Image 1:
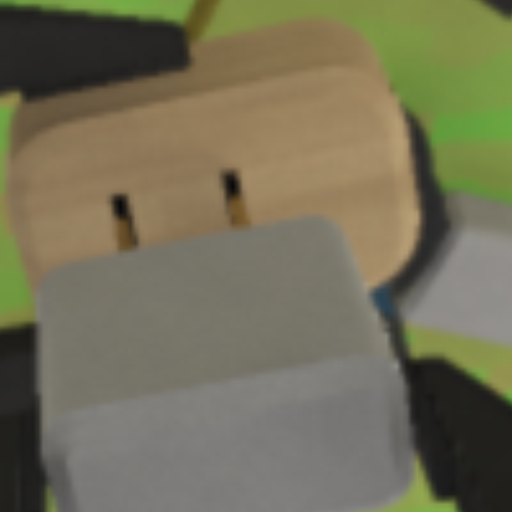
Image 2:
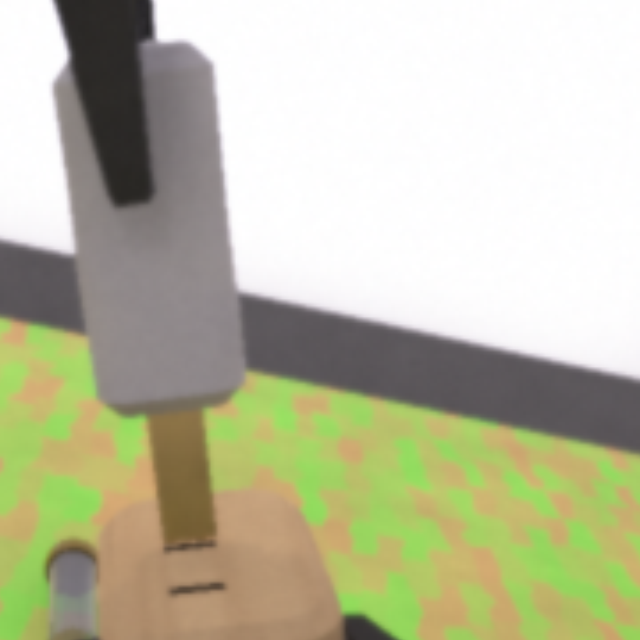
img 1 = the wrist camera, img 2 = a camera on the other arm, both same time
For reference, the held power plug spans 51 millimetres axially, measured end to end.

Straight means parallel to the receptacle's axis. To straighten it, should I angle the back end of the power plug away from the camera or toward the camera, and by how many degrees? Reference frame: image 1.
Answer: Away from the camera, 2 degrees
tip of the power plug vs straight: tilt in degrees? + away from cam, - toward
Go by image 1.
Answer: +2°
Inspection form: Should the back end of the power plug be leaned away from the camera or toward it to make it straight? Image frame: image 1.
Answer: The back end should be leaned 2° away from the camera.
